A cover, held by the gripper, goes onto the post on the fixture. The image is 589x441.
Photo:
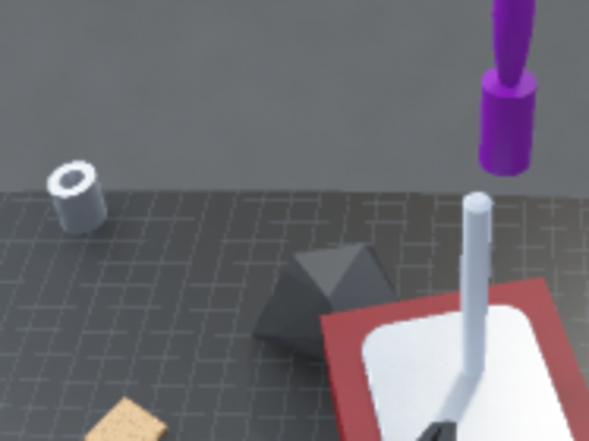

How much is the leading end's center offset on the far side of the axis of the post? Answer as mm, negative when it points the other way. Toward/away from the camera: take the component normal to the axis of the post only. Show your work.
Leading end at (504, 160), post at (477, 198)
Gap along the axis ≈ 0.1 mm
Pushed straight on, it lands at (504, 161)
Its miss has a component of 38.0 px further from the camera
Scale that way ≈ 2.87 px/mm
Offset = 38.0 / 2.87 = 13.2 mm
Answer: 13.2

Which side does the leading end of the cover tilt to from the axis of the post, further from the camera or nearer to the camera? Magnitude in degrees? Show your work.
If it were straight, the cover would be seen about 49° from end-on
It's seen about 49° from end-on
Its top leans 49 - 49 = 0°
Answer: 0°
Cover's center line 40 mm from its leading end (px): (513, 19)
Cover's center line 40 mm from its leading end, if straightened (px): (513, 19)
